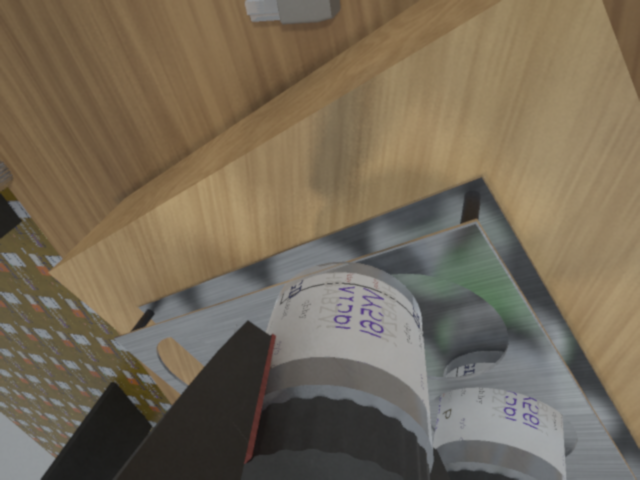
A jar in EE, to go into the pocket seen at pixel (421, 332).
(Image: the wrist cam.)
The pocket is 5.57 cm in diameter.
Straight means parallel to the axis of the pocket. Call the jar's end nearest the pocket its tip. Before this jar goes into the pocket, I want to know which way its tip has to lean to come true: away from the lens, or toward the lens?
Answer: Toward the lens
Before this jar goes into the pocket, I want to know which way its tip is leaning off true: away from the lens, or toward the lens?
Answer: Away from the lens
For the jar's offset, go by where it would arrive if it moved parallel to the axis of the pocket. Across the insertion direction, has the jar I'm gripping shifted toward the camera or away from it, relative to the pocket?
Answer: It has shifted toward the camera.
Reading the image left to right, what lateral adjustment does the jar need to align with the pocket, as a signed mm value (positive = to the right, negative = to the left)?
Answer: +24.6 mm
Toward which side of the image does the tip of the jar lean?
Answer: Left
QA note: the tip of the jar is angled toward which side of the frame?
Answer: Left
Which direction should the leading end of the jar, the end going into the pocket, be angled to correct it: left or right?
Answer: right
